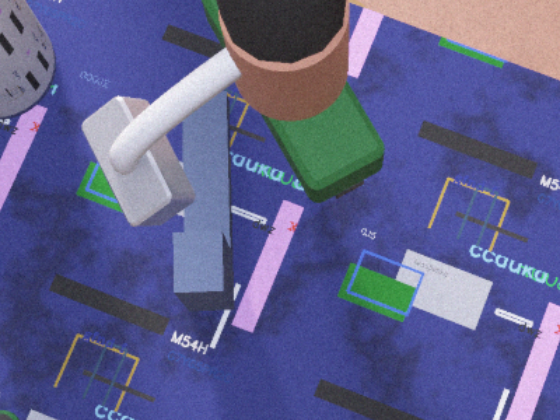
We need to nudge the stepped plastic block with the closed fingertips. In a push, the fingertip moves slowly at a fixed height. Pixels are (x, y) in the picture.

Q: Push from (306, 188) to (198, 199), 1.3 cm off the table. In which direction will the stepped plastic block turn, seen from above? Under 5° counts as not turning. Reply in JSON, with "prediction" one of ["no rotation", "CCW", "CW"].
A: {"prediction": "CCW"}
